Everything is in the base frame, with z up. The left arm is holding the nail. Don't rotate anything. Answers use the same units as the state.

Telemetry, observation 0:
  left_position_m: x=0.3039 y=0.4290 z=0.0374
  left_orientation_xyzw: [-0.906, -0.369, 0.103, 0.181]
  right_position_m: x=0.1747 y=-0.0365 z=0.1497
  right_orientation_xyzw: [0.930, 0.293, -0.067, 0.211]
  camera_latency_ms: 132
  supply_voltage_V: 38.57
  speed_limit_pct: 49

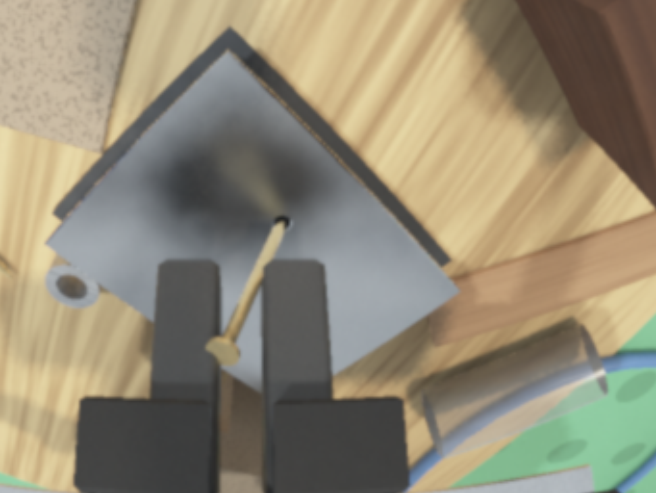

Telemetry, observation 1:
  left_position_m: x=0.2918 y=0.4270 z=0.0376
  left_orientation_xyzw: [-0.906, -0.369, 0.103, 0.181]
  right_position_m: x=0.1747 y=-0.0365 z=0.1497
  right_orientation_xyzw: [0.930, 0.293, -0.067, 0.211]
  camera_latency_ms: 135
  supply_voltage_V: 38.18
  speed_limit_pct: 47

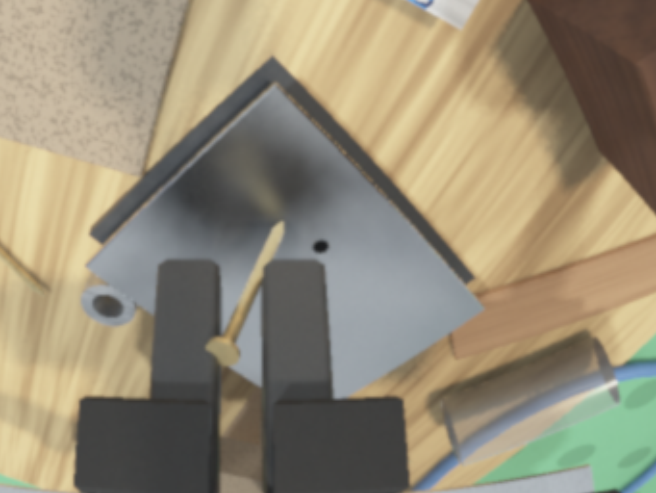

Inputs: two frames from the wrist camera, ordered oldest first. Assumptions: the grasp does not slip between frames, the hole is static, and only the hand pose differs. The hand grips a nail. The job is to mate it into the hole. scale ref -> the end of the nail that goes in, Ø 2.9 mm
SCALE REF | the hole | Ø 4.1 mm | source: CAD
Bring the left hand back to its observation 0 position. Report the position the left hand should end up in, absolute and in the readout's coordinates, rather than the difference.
x=0.3039 y=0.4290 z=0.0374
